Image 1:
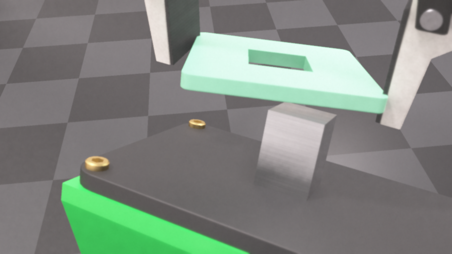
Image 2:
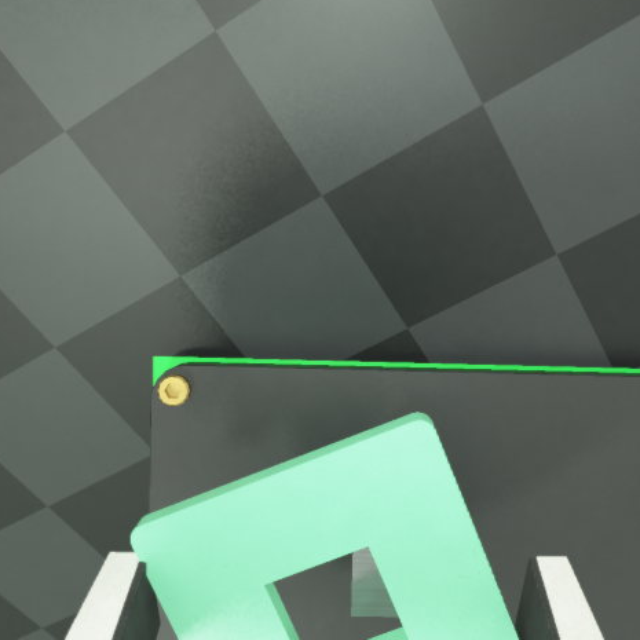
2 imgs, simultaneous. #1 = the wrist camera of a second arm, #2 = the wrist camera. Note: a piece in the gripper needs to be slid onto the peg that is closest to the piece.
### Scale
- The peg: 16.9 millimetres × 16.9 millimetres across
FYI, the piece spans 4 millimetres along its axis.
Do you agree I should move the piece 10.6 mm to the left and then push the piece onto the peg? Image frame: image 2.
Not yet. That move goes the wrong way. Swing the piece's back end 7° toward the viewer, pivoting on its leading end. Twist it 23° clockwise, as seen from its back end. Move the piece 10.6 mm to the right. Then slide it straight on.
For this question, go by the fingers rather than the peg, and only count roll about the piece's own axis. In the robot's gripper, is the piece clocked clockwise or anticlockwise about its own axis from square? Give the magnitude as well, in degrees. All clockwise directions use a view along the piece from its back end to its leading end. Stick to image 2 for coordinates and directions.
Anticlockwise, 23°
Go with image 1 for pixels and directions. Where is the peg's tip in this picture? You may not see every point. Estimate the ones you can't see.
(303, 112)
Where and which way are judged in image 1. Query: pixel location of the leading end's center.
(276, 73)
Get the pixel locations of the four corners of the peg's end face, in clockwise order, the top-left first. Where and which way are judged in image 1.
(268, 109), (285, 101), (336, 114), (324, 124)
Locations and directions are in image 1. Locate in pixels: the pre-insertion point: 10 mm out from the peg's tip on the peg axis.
(310, 79)
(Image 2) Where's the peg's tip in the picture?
(397, 572)
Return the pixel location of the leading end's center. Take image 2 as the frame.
(338, 598)
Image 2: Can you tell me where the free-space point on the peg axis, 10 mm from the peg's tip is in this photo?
(400, 598)
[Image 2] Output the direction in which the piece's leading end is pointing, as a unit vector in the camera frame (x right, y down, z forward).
[-0.01, -0.17, 0.99]
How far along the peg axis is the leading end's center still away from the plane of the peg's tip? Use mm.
9.6 mm
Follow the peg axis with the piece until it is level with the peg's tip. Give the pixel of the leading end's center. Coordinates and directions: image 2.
(340, 573)
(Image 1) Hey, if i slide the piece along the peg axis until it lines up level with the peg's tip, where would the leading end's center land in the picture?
(270, 103)
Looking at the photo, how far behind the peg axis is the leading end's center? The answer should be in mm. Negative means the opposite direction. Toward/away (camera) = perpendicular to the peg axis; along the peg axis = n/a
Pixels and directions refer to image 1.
+2.4
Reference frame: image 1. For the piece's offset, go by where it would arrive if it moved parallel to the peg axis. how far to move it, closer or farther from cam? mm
closer, 2.4 mm
